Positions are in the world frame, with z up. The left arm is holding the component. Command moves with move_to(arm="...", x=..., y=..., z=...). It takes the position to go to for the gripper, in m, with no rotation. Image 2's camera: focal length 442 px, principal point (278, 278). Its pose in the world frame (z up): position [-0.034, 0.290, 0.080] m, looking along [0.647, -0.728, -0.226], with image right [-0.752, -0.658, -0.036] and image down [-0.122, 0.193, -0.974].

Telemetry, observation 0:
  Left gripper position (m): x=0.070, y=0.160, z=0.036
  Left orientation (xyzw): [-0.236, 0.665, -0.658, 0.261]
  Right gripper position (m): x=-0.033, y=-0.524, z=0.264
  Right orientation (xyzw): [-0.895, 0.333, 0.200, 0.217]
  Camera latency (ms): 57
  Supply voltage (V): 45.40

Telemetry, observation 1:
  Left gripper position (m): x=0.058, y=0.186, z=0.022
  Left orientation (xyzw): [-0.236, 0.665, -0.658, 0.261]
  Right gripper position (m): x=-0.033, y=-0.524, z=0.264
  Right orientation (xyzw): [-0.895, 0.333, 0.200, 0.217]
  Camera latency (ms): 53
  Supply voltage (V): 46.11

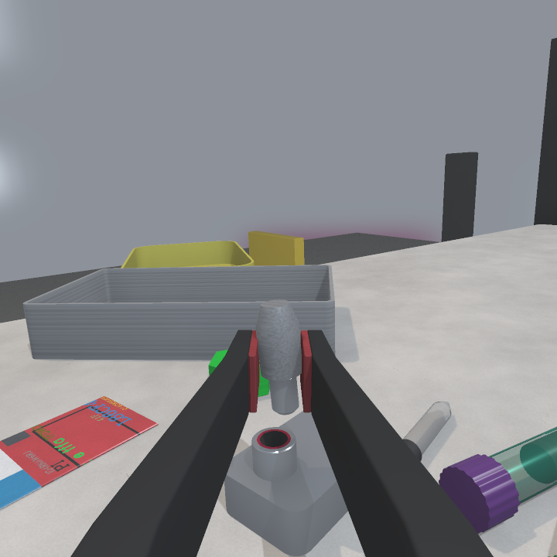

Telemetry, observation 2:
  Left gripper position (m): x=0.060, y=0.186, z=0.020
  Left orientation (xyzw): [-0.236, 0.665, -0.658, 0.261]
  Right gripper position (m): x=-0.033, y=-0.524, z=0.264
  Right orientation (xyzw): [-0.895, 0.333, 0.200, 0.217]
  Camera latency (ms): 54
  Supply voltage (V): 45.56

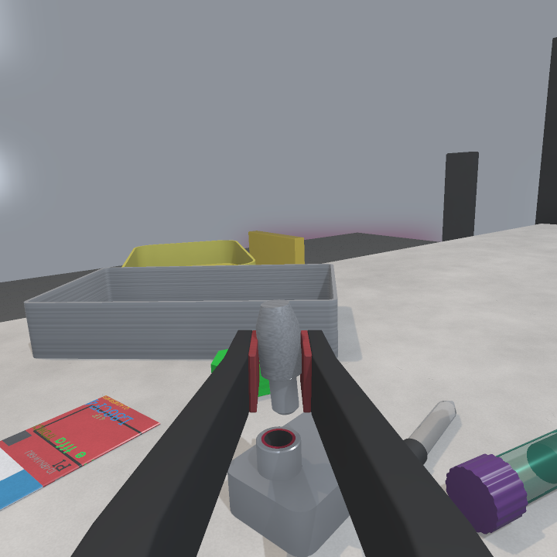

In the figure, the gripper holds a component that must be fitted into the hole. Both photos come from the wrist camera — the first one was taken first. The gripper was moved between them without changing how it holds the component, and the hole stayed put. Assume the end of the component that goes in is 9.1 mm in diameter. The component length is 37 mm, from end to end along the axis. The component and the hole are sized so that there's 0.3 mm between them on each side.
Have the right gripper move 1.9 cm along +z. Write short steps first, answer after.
Now at x=-0.033, y=-0.524, z=0.264
Move by x=0.000, y=0.000, z=0.019
x: -0.033 + 0.000 = -0.033
y: -0.524 + 0.000 = -0.524
z: 0.264 + 0.019 = 0.283
Answer: move_to(arm="right", x=-0.033, y=-0.524, z=0.283)

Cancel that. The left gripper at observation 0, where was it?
x=0.070, y=0.160, z=0.036

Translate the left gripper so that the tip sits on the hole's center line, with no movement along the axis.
move_to(arm="left", x=0.062, y=0.188, z=0.020)
